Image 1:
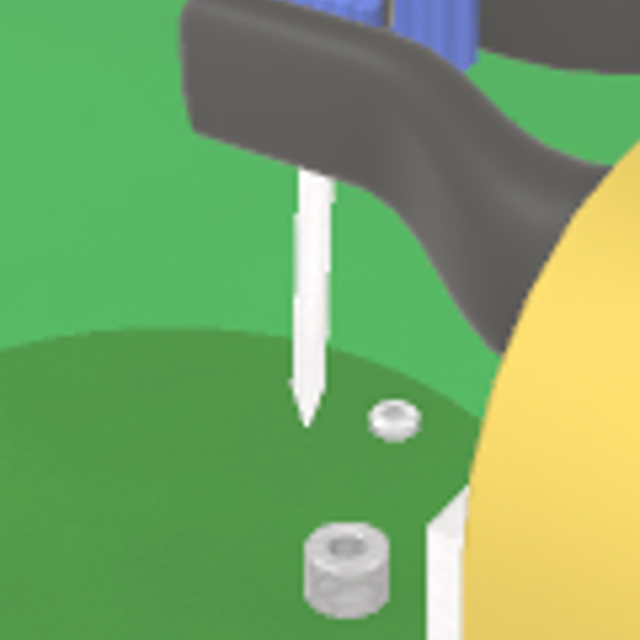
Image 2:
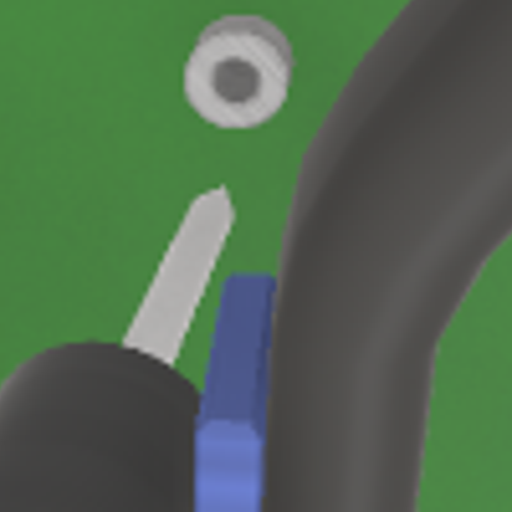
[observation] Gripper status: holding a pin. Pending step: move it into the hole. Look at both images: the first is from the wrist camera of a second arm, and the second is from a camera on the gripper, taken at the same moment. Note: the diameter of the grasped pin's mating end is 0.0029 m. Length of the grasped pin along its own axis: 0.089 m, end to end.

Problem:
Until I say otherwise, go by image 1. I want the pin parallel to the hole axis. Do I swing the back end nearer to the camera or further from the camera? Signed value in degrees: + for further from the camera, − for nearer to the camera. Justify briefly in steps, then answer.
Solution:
Leading end at (306, 426)
20 mm back along its center line: (313, 229)
If it were straight, that would be at (305, 234)
The difference has a component of 5.6 px further from the camera
At about 6.24 px/mm, that's 5.6 / 6.24 = 0.9 mm
Its back end leans asin(0.9 / 20) = 3° that way, so its leading end points nearer to the camera
Final answer: -3

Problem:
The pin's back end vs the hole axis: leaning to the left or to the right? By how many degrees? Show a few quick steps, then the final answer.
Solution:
Leading end at (306, 426)
20 mm back along its center line: (313, 229)
If it were straight, that would be at (305, 234)
The difference has a component of 8.4 px to the right
At about 11.76 px/mm, that's 8.4 / 11.76 = 0.7 mm
Its back end leans asin(0.7 / 20) = 2° that way, so its leading end points to the left
Final answer: 2° right

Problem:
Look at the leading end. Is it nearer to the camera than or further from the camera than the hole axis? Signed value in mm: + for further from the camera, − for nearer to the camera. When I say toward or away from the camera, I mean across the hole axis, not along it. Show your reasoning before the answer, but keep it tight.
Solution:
Image 1: leading end at (306, 426), hole at (347, 544)
Image 2: leading end at (222, 190), hole at (235, 82)
Let g be the gap along the axis, d the offset away from image 1's camera, and s the offset to the right in image 1
s ≈ -3.6 mm
In image 1 it looks 10.4 mm out along the axis: 0.79 g + 0.61 d = 10.4
In image 2 it looks 1.6 mm across the axis (right is positive): -0.65 d - 0.76 s = 1.6
Solving: g = 11.8 mm, d = 1.7 mm
Final answer: +1.7

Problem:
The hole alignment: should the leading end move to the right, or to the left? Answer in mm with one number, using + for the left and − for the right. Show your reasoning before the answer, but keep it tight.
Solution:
Leading end at (306, 426), hole at (347, 544)
Gap along the axis ≈ 12.0 mm
Pushed straight in, it lands at (307, 533)
Its miss has a component of 39.5 px to the left
Scale that way ≈ 11.04 px/mm
Offset = 39.5 / 11.04 = 3.6 mm
Final answer: -3.6
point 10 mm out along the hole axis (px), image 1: (347, 455)
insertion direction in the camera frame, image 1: [0.03, 0.81, 0.58]
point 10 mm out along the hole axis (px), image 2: (219, 126)
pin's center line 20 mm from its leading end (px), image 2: (162, 320)
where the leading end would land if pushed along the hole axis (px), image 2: (241, 131)

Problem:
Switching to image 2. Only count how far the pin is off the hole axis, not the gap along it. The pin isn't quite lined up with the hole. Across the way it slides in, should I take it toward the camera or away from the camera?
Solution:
toward

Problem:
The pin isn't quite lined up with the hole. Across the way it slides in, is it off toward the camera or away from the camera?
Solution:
away
